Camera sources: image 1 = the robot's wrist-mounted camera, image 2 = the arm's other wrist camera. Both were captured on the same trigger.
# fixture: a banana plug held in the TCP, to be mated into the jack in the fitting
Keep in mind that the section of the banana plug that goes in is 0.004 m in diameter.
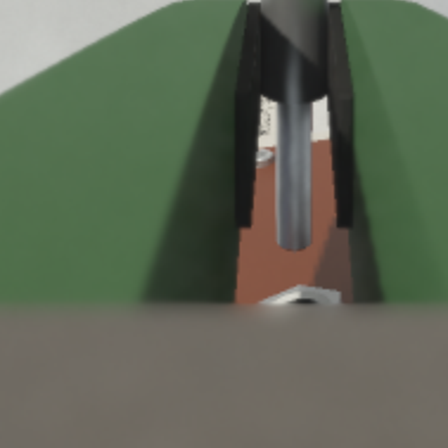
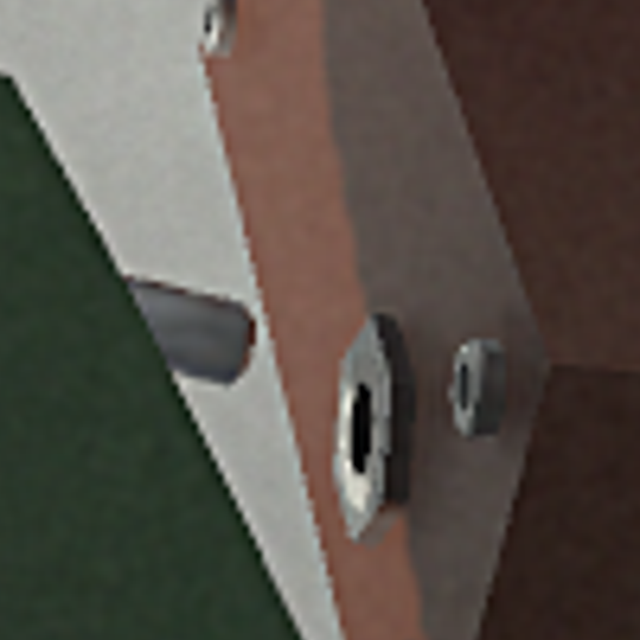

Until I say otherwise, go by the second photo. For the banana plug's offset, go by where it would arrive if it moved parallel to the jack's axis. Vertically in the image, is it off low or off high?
High
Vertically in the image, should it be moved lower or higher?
Lower
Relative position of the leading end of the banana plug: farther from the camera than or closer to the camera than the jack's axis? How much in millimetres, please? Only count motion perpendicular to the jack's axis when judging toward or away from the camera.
4 mm farther
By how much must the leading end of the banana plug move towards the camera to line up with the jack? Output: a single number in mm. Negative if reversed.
4
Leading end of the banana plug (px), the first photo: (294, 246)
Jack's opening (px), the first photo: (299, 308)
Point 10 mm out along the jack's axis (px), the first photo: (286, 223)
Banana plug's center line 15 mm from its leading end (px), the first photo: (294, 118)
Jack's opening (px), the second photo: (361, 428)
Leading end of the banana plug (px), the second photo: (245, 346)
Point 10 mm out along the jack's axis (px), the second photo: (148, 407)
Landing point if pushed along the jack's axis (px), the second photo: (342, 356)
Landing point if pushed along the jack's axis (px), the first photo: (300, 284)
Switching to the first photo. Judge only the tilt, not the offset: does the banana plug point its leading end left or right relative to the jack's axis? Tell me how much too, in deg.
8 degrees left
